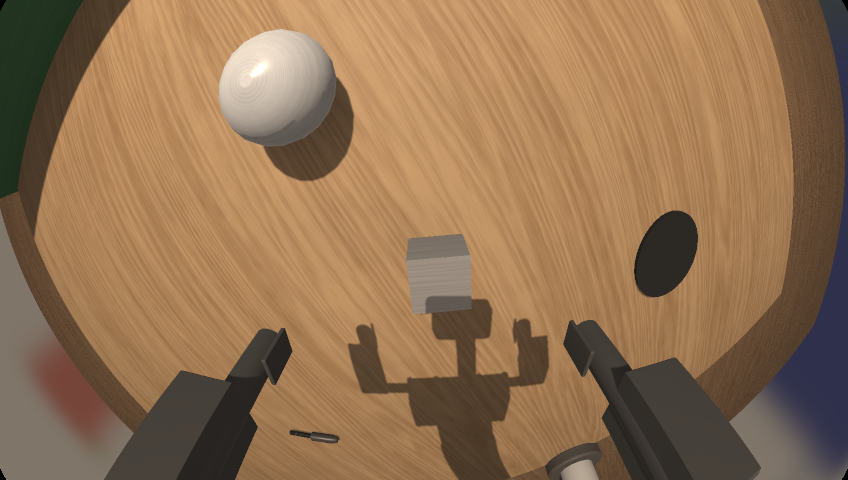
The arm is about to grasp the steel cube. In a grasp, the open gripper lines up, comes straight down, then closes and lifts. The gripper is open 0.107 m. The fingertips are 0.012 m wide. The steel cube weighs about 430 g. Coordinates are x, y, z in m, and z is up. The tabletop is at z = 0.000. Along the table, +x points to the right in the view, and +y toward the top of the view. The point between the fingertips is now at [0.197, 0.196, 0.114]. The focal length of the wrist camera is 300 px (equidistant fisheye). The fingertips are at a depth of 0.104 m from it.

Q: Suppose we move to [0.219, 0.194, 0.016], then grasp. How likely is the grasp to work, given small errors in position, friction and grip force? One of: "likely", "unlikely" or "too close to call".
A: likely

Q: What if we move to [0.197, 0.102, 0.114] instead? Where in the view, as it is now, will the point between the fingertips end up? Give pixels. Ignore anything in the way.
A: [426, 462]

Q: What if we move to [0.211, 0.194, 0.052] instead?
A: [450, 271]

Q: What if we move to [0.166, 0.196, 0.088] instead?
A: [355, 303]

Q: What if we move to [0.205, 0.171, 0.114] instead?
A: [445, 386]

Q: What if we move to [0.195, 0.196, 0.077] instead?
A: [421, 292]

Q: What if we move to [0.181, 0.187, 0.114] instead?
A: [385, 360]

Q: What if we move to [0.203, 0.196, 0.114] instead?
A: [443, 343]

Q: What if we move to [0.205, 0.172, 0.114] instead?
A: [446, 385]
